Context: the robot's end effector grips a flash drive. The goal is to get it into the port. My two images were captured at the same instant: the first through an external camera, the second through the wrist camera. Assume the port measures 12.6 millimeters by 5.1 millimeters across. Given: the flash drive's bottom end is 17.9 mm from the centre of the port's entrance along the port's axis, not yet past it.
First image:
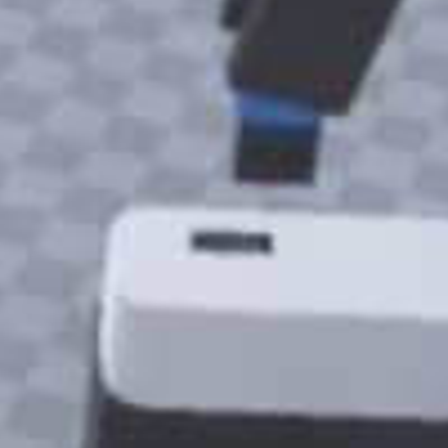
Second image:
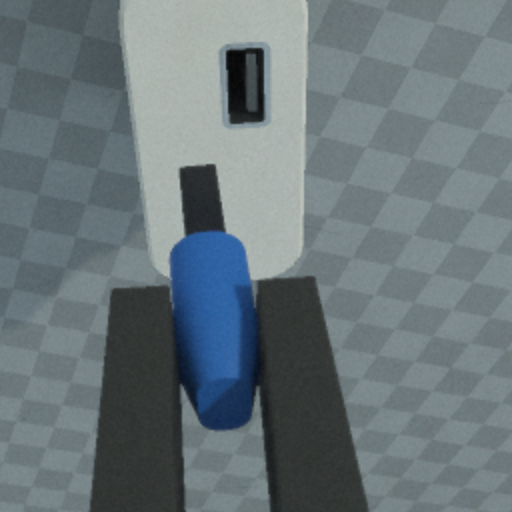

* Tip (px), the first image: [272, 177]
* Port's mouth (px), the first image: [231, 242]
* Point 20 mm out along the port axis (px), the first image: [244, 134]
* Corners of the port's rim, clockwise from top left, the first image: [189, 230], [272, 233], [274, 254], [190, 251]
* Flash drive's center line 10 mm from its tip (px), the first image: [279, 120]
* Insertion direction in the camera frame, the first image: [-0.08, 0.87, 0.49]
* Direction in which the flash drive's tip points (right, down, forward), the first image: [-0.08, 0.89, 0.45]
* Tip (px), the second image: [199, 200]
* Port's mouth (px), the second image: [245, 86]
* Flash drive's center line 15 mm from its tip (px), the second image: [210, 292]
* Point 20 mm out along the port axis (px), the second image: [258, 184]
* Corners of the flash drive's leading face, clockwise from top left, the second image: [178, 165], [215, 162], [219, 233], [184, 236]
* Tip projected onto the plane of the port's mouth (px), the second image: [194, 113]
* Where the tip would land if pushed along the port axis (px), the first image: [260, 274]
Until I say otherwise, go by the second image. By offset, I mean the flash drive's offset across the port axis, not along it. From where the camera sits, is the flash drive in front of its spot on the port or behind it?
behind
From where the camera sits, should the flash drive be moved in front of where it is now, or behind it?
in front
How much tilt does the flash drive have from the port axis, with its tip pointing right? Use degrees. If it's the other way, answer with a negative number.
-2.7
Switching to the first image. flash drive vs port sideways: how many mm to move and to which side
4.9 mm, left
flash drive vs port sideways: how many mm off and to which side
4.9 mm, right
